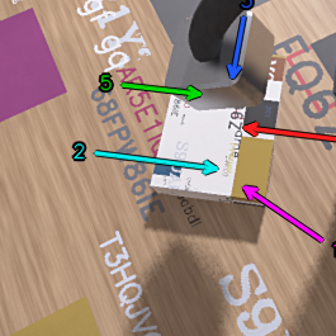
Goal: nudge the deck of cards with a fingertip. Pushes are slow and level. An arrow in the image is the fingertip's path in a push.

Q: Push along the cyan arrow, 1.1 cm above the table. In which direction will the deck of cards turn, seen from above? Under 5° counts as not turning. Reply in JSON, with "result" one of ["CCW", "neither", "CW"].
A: {"result": "CCW"}
